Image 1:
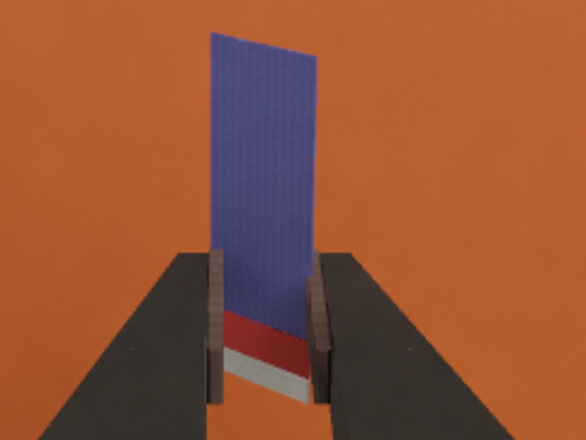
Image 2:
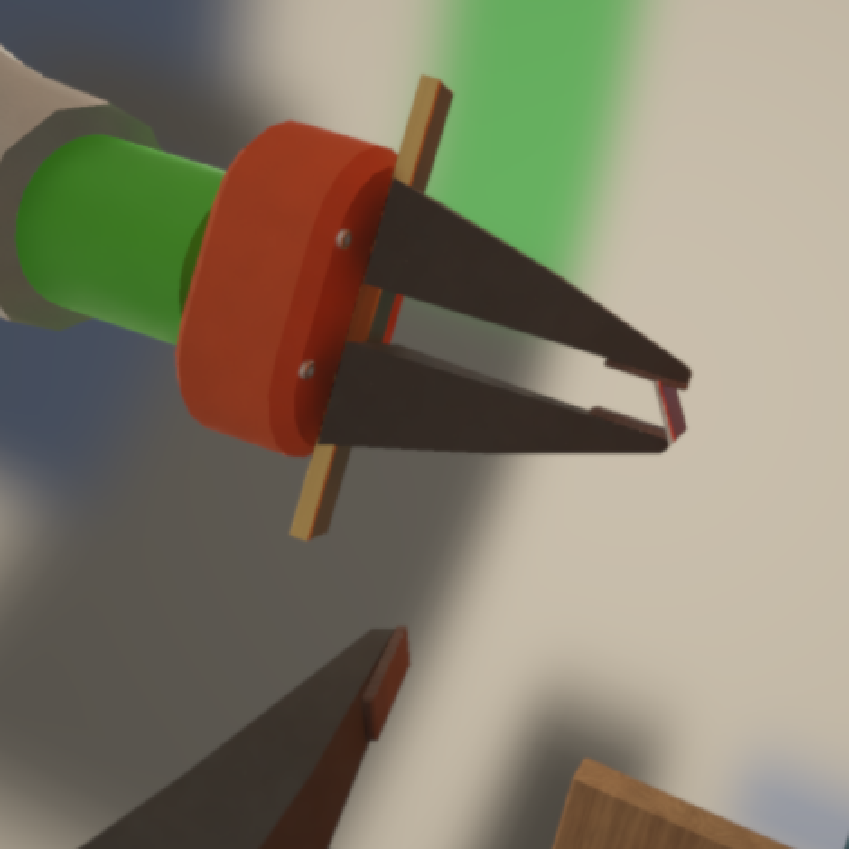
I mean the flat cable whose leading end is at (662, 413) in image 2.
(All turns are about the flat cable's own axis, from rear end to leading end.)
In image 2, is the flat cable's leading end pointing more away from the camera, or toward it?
Toward
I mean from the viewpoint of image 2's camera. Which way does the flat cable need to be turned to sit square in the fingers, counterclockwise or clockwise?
Clockwise
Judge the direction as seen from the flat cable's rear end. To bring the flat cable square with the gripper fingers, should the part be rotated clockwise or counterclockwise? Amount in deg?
Counterclockwise, 32°
